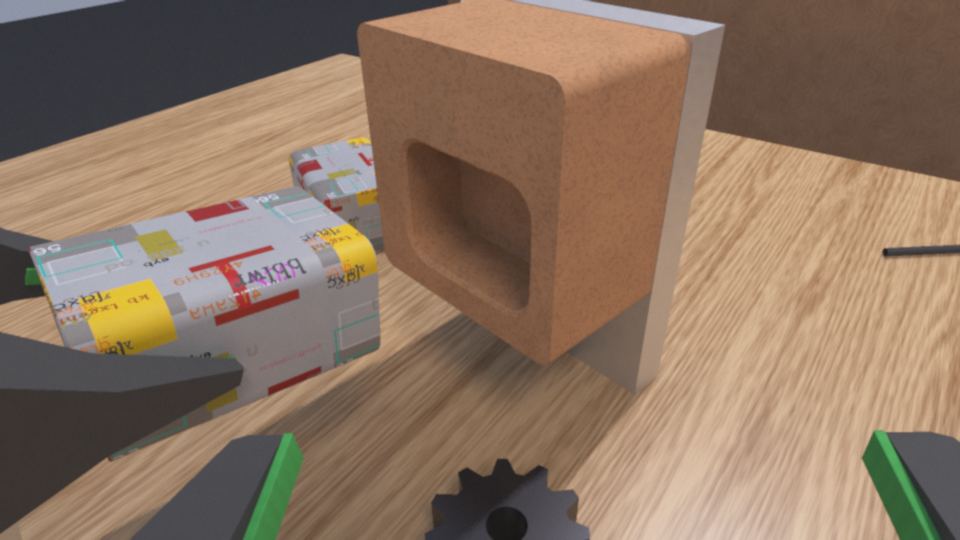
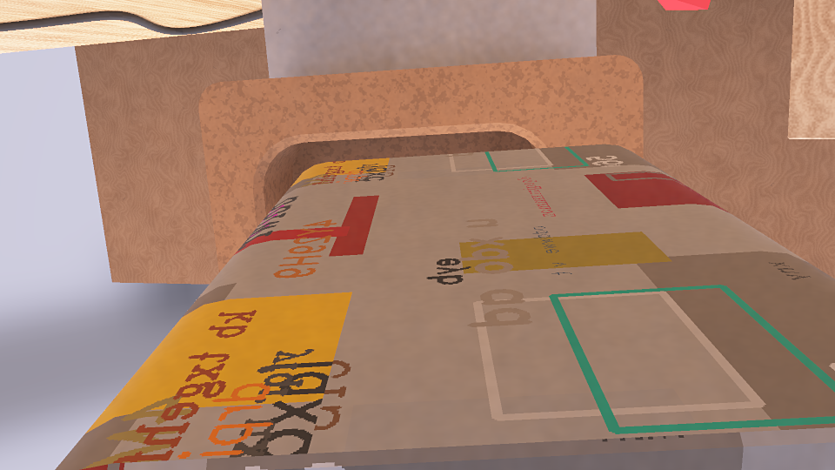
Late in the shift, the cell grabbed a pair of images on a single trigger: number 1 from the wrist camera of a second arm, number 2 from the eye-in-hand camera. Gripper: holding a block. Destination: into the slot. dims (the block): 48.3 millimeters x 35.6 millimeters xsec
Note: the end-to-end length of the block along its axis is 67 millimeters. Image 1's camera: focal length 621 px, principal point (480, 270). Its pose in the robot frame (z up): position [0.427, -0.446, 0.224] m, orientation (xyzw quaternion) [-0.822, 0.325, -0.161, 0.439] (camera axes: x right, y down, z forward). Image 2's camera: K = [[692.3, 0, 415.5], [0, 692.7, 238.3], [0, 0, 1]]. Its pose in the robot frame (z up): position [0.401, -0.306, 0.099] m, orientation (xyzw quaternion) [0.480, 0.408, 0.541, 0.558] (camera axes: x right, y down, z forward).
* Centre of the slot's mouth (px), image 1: (460, 226)
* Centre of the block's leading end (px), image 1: (335, 265)
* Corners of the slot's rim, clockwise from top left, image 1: (399, 136), (528, 194), (524, 322), (411, 251)
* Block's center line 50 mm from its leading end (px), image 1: (147, 325)
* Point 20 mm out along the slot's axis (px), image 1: (407, 251)
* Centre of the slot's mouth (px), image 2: (406, 247)
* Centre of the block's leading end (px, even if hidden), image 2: (471, 277)
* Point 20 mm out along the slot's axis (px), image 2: (394, 273)
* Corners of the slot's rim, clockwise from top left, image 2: (255, 145), (546, 128), (552, 345), (278, 353)
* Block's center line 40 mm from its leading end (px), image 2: (499, 442)
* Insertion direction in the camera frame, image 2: [0.08, -0.21, 0.97]
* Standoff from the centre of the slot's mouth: 36.4 mm
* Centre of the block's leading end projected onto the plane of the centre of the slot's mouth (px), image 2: (471, 227)
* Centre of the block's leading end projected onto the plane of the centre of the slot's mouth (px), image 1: (434, 221)

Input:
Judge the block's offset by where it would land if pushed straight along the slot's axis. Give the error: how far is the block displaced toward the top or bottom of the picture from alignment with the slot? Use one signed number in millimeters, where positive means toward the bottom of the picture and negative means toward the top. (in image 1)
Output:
-5.0 mm

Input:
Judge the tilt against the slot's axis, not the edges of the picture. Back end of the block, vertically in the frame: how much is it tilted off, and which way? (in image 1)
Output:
6.3°, up

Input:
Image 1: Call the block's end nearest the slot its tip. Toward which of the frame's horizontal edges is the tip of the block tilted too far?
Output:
Toward the bottom edge

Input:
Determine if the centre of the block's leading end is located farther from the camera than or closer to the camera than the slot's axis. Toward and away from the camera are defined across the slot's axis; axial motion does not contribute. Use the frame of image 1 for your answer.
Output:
Farther

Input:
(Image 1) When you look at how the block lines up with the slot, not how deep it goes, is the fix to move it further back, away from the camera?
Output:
No

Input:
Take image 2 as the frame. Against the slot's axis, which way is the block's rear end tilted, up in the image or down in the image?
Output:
Down

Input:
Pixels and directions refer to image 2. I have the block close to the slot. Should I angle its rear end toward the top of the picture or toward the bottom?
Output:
Top
